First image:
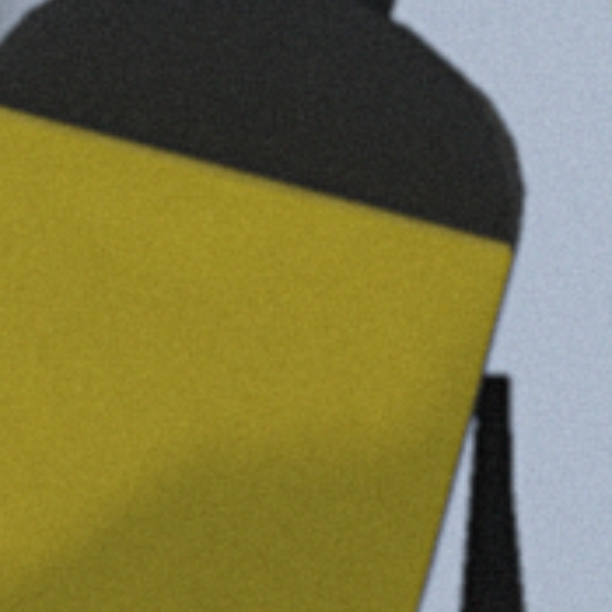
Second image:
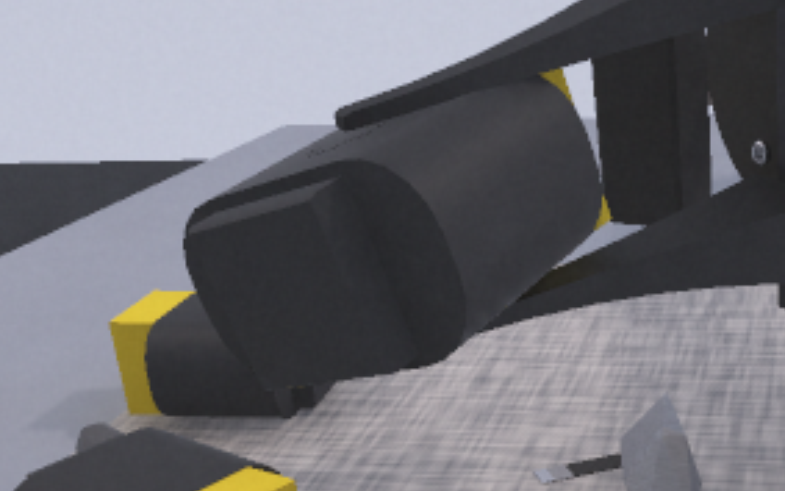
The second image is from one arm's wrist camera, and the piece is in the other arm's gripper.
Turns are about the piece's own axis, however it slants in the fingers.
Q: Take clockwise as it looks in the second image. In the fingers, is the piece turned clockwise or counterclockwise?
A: Counterclockwise

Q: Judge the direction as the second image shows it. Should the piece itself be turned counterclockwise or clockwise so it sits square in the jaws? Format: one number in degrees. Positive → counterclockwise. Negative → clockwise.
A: -15
